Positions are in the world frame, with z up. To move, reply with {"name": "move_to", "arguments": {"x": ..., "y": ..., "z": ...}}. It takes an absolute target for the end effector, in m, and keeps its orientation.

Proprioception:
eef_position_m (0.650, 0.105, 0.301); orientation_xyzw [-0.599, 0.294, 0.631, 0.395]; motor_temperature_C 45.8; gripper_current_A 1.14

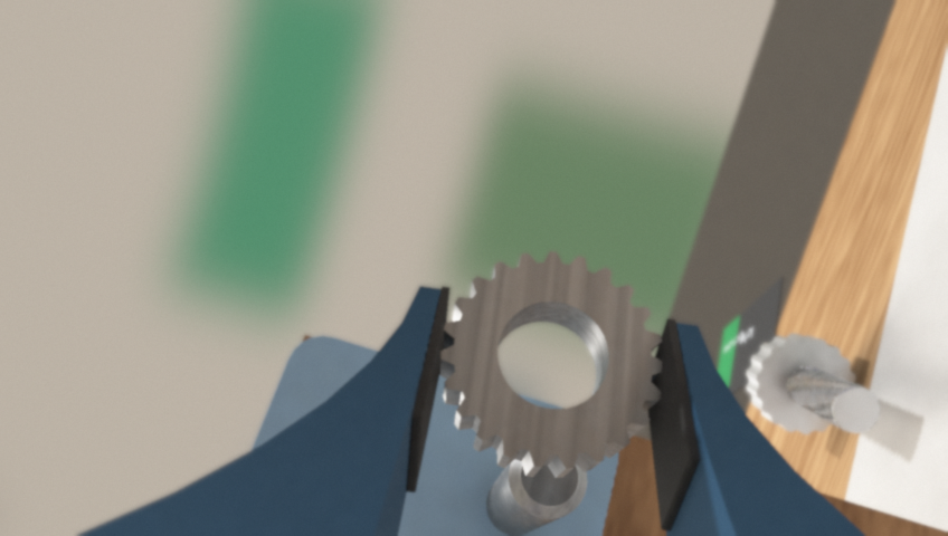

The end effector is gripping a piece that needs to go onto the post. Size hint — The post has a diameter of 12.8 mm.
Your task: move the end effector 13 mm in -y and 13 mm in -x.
{"name": "move_to", "arguments": {"x": 0.637, "y": 0.092, "z": 0.301}}
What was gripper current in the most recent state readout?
1.14 A
